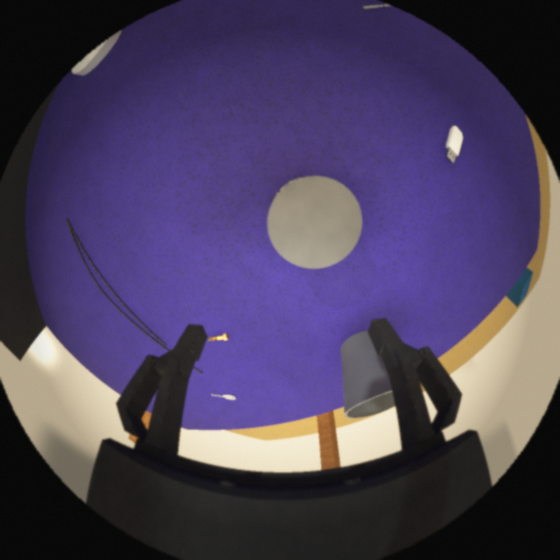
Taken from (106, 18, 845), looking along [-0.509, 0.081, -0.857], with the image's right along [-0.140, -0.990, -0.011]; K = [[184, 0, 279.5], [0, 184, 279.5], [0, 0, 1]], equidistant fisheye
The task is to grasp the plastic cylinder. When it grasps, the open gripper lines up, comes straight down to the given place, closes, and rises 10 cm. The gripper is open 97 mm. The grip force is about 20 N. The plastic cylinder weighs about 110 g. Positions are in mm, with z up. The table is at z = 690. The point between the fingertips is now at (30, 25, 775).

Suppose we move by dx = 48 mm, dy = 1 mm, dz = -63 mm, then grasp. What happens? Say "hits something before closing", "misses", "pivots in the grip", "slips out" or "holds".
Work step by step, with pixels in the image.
Open fingertips: (213, 224) and (341, 218)
Their height above the table: 22 mm
Way in: a finger hits the plastic cylinder at (349, 216).
Answer: hits something before closing
